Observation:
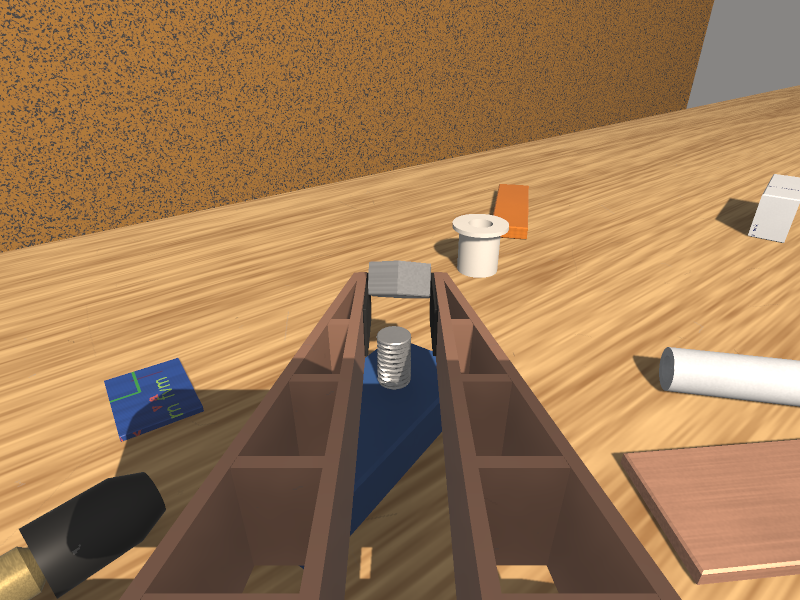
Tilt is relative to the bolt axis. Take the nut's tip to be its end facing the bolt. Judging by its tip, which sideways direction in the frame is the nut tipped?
Left

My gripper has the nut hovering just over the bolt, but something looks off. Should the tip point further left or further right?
Further right.

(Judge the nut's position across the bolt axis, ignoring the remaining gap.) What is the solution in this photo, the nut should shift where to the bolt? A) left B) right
A

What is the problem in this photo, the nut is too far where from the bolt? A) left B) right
B

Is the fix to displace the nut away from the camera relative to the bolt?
Yes

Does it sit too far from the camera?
No.

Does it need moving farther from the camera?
Yes.

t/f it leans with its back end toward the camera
false
